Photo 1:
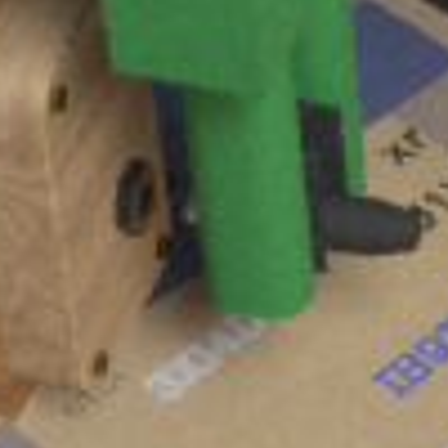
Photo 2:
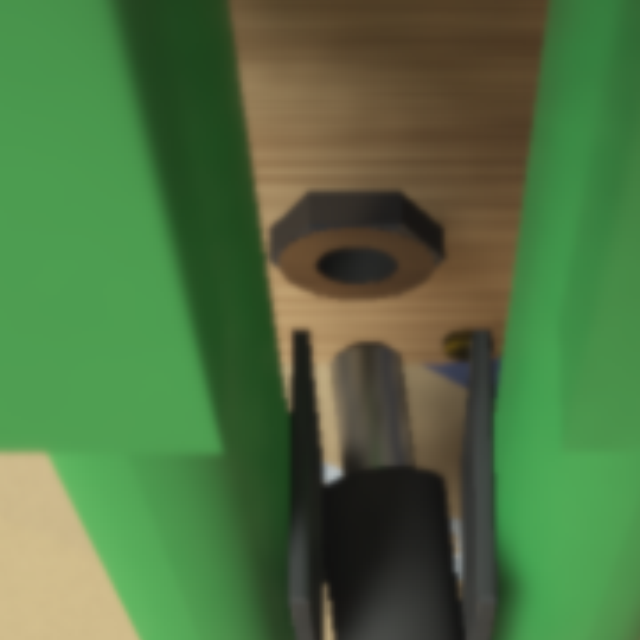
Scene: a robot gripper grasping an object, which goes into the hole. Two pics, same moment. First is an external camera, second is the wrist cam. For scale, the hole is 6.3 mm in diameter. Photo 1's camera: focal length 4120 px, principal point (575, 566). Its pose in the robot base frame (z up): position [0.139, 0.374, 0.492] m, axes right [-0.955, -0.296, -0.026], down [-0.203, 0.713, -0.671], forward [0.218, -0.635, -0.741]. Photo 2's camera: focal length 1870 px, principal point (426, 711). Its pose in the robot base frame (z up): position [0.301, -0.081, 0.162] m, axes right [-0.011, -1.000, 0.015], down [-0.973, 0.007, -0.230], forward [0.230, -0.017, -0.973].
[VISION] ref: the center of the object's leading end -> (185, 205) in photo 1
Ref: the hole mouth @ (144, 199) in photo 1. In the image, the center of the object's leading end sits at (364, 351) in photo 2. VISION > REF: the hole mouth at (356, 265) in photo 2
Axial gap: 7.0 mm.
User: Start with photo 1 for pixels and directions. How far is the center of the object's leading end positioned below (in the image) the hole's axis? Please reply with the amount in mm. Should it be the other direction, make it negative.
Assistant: -0.4
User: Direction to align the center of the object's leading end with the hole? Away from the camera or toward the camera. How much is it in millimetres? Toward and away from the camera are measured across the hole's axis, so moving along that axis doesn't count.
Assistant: 0.4 mm toward
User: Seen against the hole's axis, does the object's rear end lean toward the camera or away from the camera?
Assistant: away
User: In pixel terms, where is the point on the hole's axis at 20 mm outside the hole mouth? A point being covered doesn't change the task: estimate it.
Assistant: (258, 222)
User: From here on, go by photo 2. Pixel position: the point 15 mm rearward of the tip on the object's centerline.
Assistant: (387, 541)
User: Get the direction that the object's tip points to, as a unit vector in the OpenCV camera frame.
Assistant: [-0.12, -0.97, 0.23]
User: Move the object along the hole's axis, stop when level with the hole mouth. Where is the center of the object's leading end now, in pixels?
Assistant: (364, 265)
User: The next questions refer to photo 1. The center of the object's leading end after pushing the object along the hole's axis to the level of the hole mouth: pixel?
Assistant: (146, 197)
